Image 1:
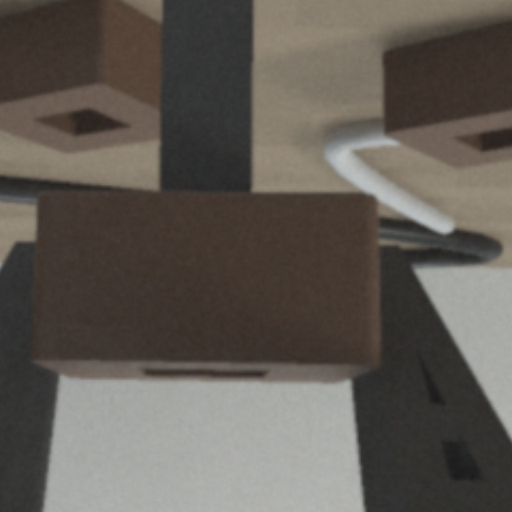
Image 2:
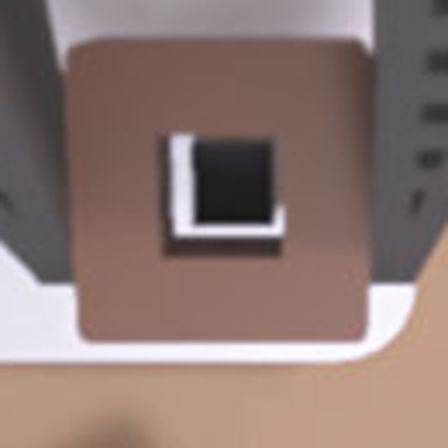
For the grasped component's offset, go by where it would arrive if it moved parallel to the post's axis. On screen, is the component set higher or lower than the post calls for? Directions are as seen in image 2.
higher

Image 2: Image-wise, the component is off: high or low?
High

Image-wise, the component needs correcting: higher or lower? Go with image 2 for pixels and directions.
Lower
